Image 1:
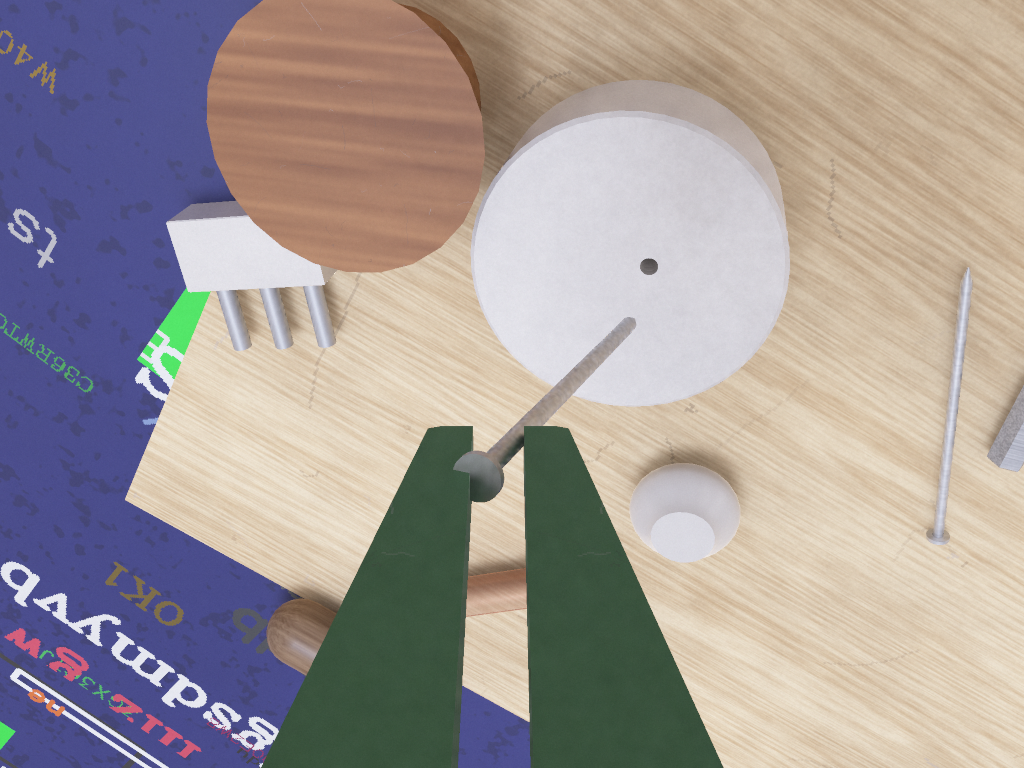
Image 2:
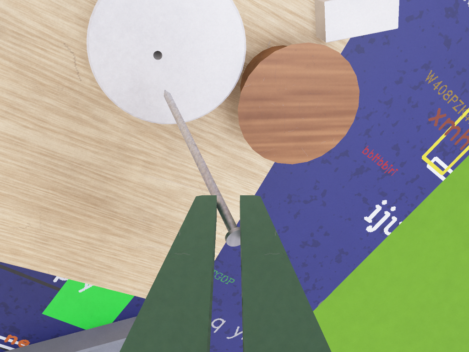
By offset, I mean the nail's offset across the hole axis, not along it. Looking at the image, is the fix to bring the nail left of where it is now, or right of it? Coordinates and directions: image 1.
The fix is to bring it right.

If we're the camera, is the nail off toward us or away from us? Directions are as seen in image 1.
toward us

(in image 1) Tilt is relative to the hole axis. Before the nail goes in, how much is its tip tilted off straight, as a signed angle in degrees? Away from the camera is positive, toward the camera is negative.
+11°

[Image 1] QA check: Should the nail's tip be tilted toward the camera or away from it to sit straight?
The tip should be tilted 11° toward the camera.

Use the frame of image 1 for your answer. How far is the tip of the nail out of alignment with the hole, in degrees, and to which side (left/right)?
10 degrees, right

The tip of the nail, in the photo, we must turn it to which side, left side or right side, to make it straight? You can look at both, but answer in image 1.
left
